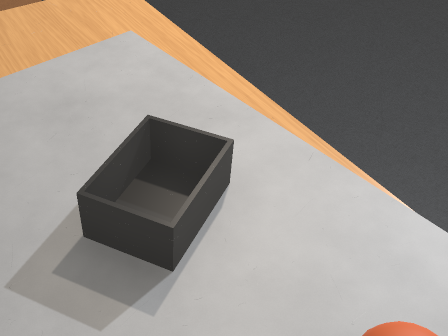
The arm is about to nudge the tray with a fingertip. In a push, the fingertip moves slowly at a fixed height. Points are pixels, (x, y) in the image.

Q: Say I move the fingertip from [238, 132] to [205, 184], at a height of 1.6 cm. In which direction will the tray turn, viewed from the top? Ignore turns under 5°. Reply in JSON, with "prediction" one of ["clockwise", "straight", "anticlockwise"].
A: {"prediction": "clockwise"}
